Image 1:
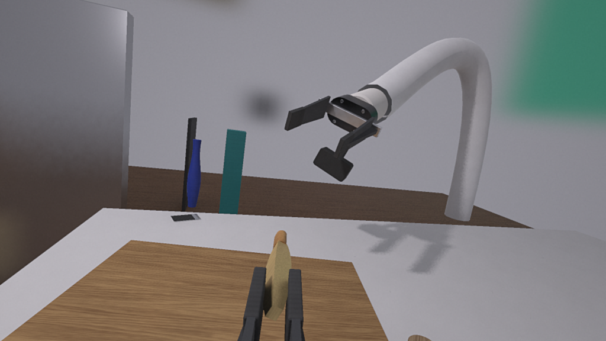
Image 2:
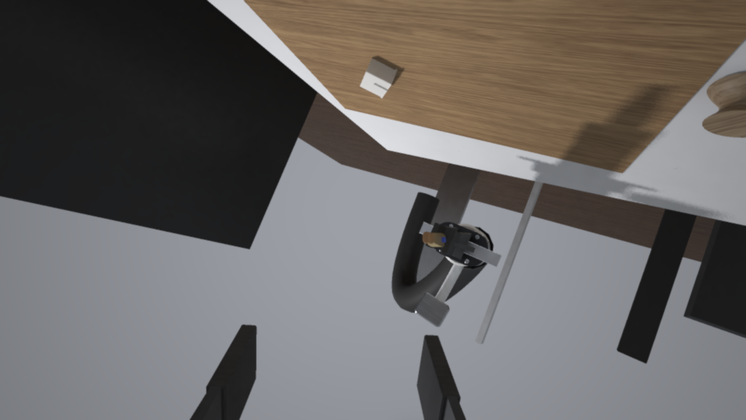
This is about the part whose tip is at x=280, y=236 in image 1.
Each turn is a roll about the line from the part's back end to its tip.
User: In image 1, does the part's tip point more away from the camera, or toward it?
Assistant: away
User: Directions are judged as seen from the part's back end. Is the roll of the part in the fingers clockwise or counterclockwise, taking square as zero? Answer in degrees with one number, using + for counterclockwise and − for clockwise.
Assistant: -25
